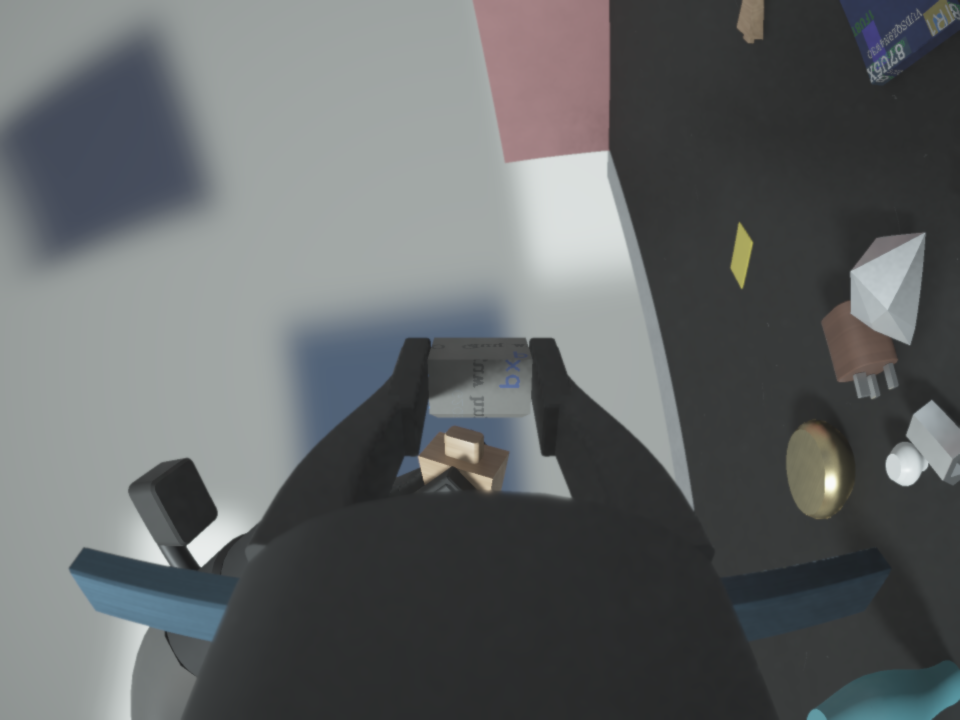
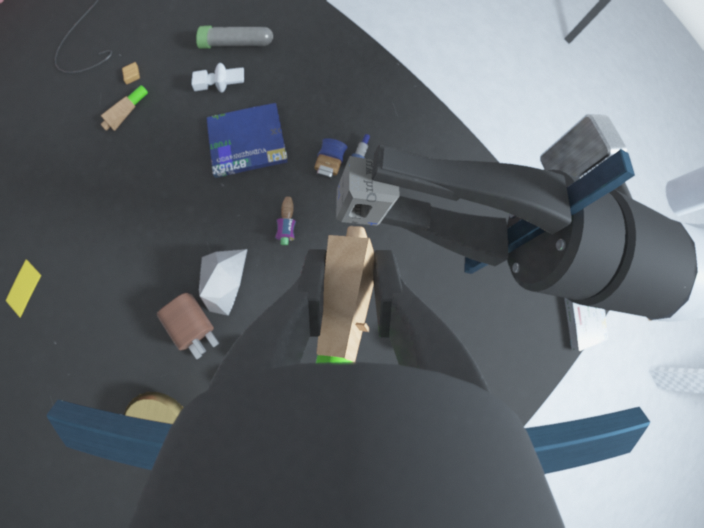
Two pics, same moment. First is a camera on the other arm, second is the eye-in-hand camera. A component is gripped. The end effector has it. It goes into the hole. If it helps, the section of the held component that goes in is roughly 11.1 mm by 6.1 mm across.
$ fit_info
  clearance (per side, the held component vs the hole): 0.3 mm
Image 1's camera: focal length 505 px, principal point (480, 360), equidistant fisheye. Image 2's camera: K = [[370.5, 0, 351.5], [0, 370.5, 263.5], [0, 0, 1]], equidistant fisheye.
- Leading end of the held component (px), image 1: (464, 434)
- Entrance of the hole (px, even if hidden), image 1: (477, 402)
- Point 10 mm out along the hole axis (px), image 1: (477, 434)
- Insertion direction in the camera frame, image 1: [0.00, -0.94, -0.33]
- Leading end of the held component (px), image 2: (358, 233)
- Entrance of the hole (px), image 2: (360, 211)
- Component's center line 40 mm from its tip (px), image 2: (339, 340)
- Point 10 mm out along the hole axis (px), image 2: (360, 234)
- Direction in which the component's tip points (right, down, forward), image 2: [0.16, -0.92, 0.36]
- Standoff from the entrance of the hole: 11.1 mm
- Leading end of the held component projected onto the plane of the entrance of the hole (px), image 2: (358, 206)
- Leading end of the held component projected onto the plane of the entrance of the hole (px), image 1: (463, 399)
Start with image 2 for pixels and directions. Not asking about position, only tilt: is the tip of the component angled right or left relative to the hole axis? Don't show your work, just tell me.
Right
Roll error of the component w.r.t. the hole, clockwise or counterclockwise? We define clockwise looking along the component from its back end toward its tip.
Counterclockwise
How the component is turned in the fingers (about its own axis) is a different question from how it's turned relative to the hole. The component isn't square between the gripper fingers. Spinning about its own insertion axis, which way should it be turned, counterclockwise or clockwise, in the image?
clockwise
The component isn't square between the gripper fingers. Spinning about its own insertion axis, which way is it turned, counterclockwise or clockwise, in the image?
counterclockwise
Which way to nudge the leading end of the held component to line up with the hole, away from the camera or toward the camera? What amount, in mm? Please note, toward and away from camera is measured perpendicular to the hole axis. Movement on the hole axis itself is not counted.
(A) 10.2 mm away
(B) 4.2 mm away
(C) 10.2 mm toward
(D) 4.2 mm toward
B
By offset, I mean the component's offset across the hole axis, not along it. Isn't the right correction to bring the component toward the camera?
No
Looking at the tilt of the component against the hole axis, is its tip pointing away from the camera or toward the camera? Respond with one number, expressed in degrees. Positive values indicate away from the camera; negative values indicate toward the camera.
3
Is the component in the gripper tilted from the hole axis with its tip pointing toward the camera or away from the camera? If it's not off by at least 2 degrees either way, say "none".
Away
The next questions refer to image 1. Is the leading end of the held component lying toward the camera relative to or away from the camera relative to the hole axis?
Away
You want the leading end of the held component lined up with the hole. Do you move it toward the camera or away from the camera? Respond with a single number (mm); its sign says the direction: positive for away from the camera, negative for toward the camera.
-2.0
